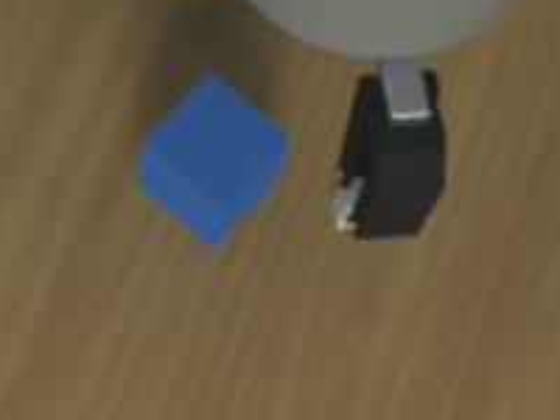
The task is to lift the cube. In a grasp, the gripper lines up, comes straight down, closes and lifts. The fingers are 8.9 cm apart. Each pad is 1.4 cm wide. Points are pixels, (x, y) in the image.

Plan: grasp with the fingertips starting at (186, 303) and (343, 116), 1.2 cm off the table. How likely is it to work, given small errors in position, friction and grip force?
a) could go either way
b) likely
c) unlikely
a
